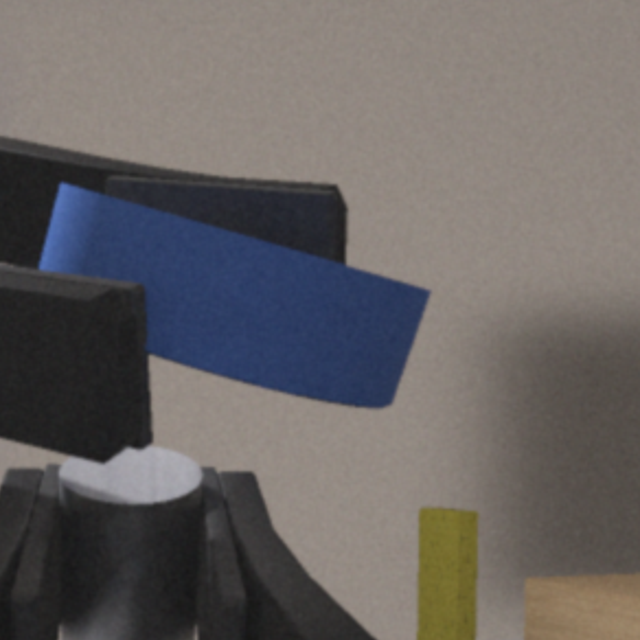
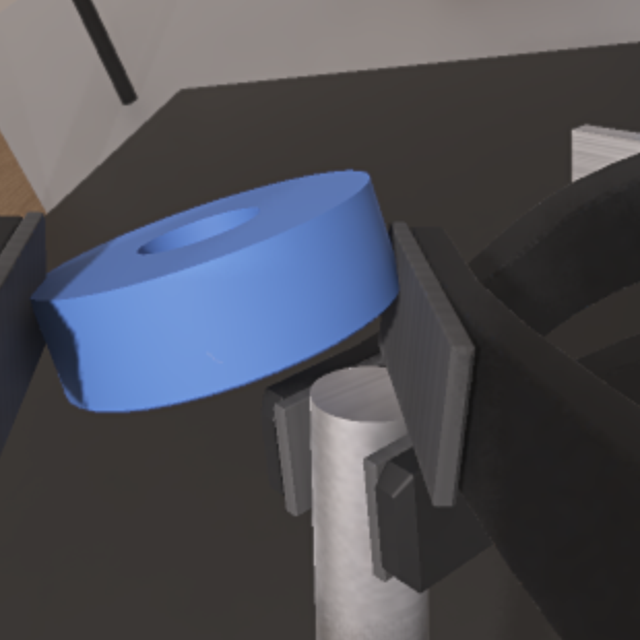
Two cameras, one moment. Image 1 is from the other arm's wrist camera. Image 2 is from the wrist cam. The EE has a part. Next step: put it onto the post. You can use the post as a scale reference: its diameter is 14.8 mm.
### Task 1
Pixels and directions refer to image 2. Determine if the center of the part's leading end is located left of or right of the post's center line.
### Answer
left
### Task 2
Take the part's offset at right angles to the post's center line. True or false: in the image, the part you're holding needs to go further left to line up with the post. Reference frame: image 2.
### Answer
False
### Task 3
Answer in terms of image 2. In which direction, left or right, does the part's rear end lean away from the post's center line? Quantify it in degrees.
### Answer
left, 16°
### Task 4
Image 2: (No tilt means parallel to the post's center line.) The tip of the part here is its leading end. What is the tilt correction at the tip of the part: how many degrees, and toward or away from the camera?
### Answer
6° away from the camera
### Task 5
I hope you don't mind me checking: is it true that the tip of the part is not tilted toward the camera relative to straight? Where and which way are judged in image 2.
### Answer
No
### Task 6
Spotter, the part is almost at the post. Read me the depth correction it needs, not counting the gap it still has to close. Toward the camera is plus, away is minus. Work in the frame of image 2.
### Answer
-1.3 mm
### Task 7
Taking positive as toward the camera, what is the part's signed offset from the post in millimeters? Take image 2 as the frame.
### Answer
+1.3 mm
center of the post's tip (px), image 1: (130, 472)
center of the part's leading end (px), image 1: (211, 348)
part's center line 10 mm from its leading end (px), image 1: (237, 261)
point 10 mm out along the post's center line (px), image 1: (132, 380)
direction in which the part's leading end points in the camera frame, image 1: [-0.27, 0.94, 0.22]
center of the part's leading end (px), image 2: (233, 330)
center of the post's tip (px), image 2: (370, 392)
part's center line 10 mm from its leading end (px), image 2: (206, 252)
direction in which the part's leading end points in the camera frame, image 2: [0.32, 0.93, 0.17]
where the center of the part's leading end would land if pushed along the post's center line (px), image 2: (237, 400)
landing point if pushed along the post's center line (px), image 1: (207, 425)
